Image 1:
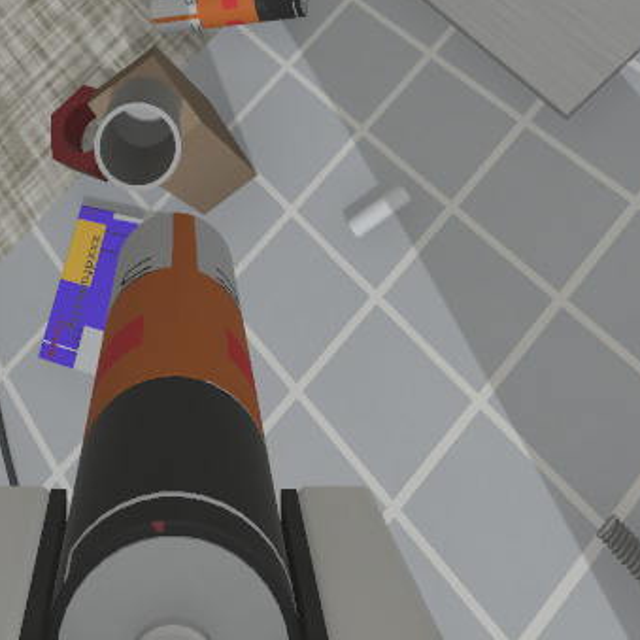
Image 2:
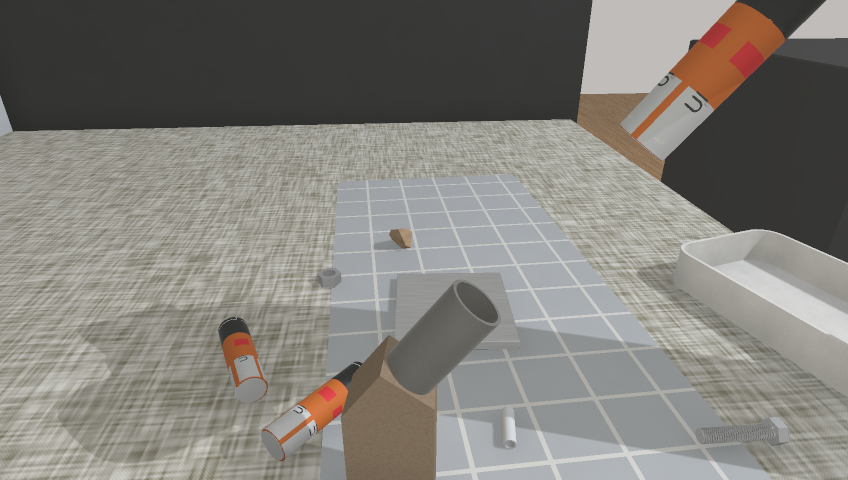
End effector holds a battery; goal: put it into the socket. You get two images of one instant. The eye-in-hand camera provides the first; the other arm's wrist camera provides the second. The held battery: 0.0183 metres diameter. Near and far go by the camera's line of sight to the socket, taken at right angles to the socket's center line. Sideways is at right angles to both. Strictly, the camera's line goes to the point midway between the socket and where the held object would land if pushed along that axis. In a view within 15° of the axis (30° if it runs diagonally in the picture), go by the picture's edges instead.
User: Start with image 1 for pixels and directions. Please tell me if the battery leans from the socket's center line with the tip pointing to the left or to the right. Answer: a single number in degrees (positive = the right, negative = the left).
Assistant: 0.0
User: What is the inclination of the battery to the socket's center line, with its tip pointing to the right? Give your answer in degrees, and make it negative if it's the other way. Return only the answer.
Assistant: 0.0
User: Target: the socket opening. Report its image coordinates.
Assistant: (137, 146)
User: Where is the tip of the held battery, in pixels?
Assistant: (175, 270)
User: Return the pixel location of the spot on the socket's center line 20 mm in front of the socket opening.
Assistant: (133, 168)
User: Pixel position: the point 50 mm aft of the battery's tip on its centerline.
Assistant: (174, 503)
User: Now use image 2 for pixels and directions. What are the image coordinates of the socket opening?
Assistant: (477, 302)
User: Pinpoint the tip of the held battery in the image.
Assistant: (640, 143)
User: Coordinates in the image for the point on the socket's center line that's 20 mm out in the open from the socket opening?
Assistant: (513, 265)
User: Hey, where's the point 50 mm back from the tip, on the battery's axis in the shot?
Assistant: (770, 10)
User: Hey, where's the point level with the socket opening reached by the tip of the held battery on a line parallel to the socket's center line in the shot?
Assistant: (488, 298)
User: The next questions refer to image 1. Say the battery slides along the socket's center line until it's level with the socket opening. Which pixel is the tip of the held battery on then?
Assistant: (175, 145)
